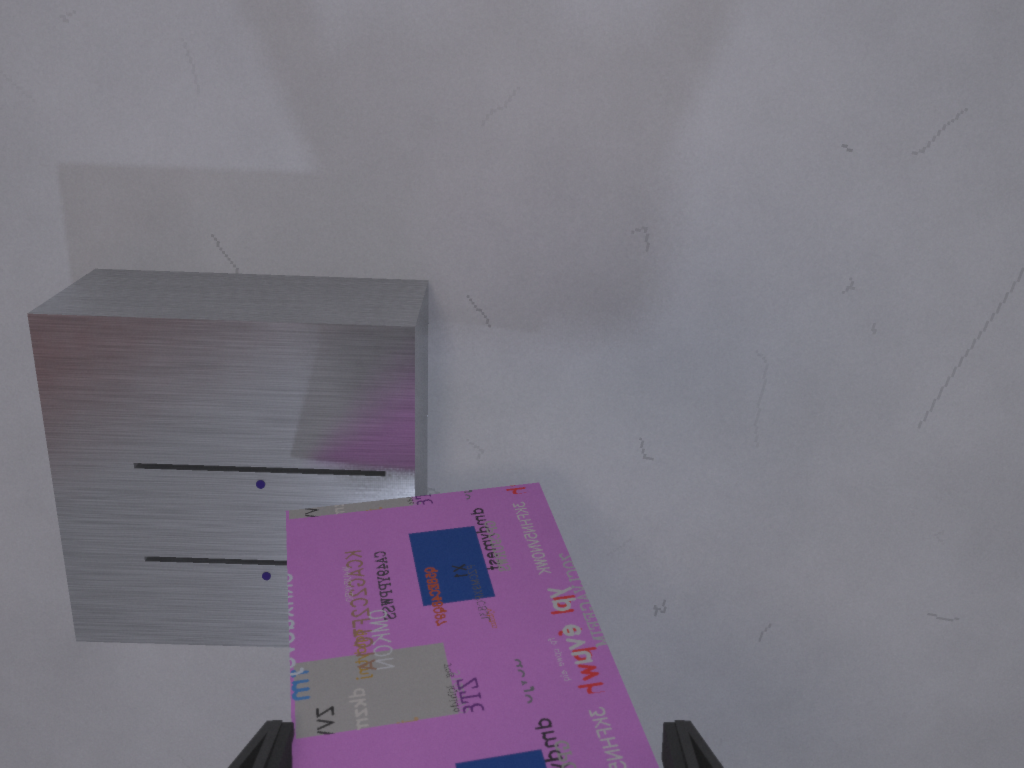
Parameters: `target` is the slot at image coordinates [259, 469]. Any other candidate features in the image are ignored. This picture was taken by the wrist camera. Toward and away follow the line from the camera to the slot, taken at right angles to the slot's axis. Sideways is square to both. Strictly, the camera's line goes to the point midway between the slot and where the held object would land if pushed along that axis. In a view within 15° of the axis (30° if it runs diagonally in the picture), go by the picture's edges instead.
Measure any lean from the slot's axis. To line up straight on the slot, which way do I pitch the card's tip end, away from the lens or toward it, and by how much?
Away from the lens, 2°
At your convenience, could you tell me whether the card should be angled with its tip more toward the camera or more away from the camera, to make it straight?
Away
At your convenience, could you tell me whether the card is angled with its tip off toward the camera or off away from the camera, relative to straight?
Toward
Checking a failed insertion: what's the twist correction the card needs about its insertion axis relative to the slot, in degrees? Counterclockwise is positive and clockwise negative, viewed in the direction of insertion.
-2°
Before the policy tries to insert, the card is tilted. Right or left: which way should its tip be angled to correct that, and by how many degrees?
Right, 14 degrees
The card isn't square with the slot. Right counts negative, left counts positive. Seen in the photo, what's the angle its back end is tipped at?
-14°
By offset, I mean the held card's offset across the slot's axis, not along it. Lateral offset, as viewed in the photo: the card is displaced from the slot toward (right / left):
Right
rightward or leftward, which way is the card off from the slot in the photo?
rightward
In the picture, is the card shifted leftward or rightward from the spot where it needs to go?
It's shifted rightward.
